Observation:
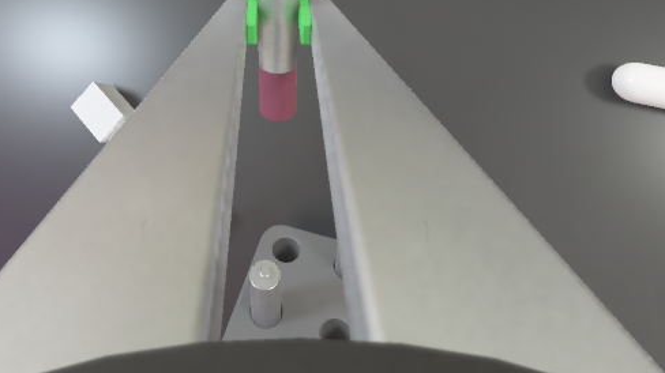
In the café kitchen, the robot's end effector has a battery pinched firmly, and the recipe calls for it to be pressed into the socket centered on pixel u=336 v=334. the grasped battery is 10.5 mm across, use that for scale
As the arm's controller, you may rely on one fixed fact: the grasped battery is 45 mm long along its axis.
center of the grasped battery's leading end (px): x=277, y=110
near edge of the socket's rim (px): x=336, y=352

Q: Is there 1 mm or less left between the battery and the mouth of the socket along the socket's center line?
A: no
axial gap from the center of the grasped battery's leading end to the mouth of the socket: 83.2 mm
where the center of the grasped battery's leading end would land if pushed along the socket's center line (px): x=279, y=286

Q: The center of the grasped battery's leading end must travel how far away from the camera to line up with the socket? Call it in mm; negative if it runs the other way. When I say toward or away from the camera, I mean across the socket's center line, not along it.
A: -14.3
